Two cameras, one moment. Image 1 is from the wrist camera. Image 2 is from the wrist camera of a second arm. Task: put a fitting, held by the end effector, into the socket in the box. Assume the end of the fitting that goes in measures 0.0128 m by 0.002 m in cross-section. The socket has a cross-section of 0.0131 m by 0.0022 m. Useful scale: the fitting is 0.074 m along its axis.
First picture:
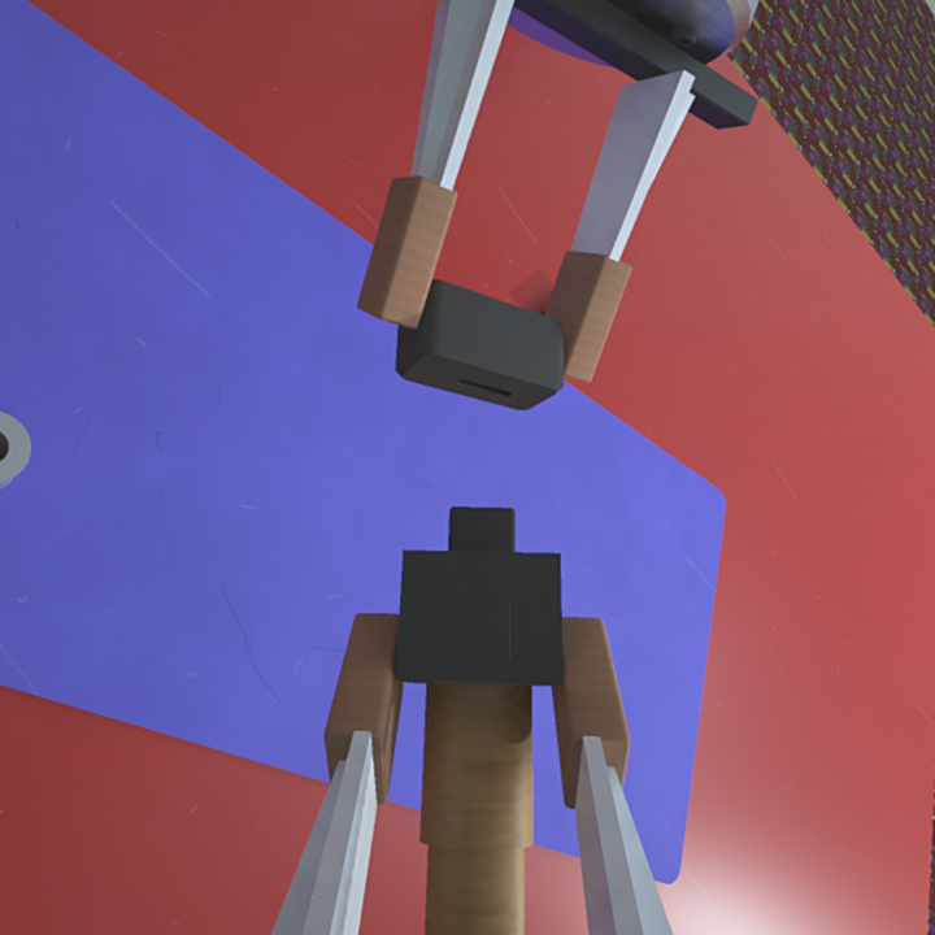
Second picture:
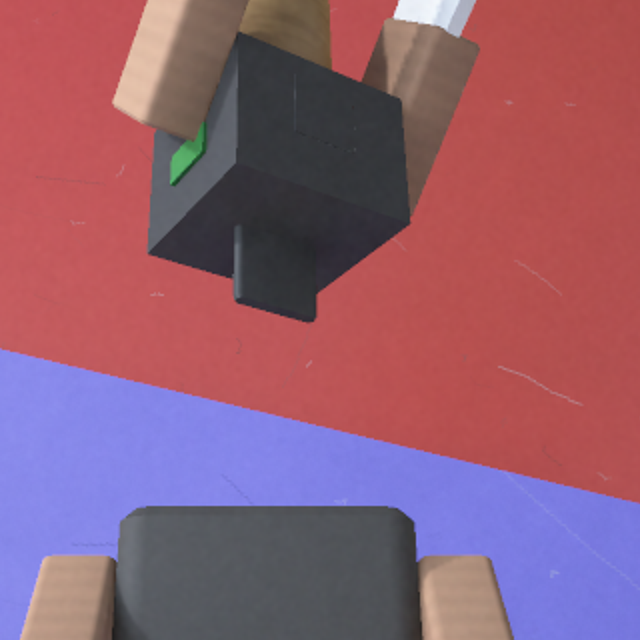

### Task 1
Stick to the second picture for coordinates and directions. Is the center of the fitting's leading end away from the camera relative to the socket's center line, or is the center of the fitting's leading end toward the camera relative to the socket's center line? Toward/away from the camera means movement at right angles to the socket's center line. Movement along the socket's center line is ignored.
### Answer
toward

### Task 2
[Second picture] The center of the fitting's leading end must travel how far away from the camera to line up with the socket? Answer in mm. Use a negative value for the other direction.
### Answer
4.4

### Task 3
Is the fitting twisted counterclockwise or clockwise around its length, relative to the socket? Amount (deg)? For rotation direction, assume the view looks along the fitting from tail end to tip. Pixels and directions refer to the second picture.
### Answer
counterclockwise, 31 degrees

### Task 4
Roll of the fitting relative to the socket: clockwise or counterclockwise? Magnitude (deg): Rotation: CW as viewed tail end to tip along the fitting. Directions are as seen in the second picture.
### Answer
counterclockwise, 31 degrees

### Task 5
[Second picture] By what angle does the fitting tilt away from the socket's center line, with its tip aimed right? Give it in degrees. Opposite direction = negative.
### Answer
0
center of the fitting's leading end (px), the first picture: (482, 508)
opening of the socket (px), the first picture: (484, 388)
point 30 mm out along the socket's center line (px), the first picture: (482, 524)
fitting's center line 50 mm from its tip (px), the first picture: (477, 791)
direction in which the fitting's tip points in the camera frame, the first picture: [0.02, -0.95, 0.32]
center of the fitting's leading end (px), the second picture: (275, 310)
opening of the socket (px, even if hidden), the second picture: (254, 525)
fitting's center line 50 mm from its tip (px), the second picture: (274, 26)
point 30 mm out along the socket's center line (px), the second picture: (255, 312)
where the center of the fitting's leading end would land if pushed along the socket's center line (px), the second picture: (276, 515)
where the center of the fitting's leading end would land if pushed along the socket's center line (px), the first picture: (484, 377)

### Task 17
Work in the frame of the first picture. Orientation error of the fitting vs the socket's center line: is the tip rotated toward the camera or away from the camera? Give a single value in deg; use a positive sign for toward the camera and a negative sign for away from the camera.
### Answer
0
